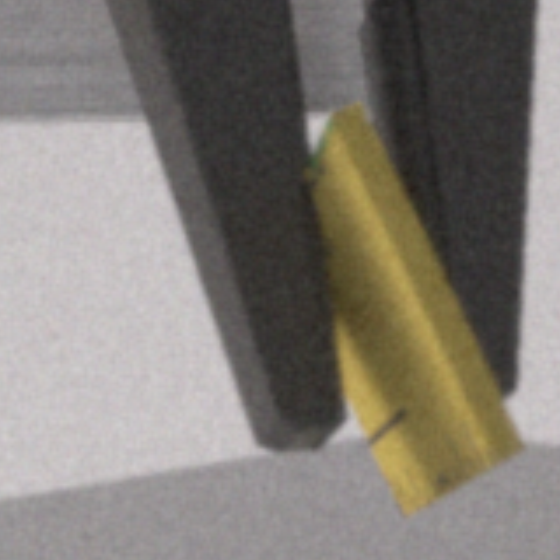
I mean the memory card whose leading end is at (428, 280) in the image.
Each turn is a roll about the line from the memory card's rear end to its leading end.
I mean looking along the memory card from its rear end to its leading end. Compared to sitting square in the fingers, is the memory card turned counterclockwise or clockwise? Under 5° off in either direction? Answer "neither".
clockwise
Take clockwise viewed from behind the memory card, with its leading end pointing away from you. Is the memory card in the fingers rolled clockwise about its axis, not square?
yes
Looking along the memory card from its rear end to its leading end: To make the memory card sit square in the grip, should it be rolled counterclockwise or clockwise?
counterclockwise
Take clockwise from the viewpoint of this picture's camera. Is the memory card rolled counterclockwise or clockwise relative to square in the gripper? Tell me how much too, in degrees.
17.9° counterclockwise
